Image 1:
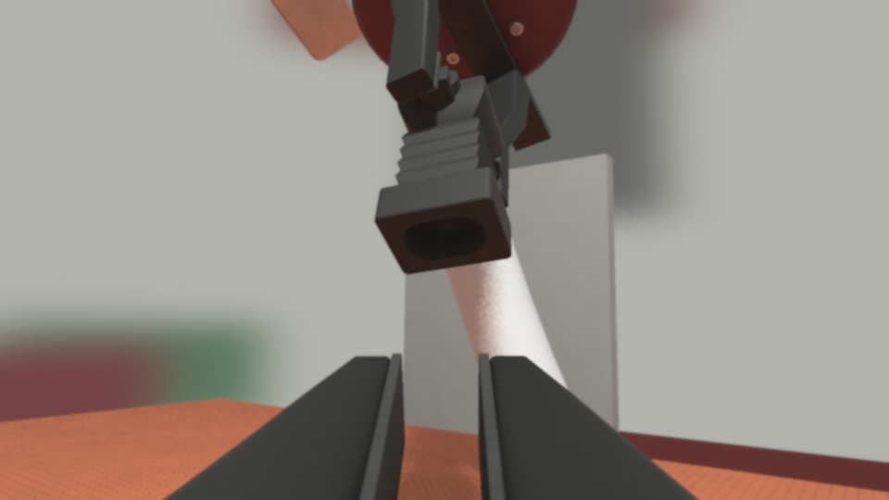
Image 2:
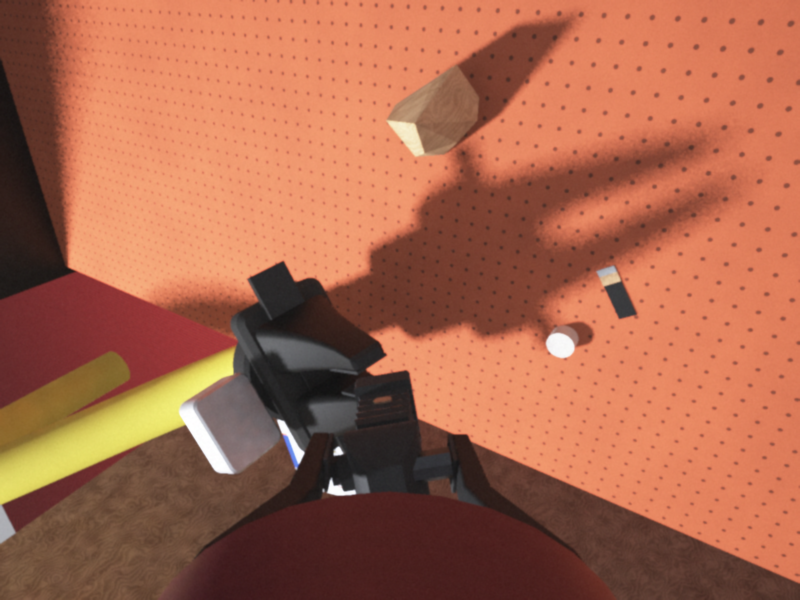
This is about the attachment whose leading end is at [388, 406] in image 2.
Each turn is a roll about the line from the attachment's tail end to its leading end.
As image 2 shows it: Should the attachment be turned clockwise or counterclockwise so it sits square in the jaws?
clockwise
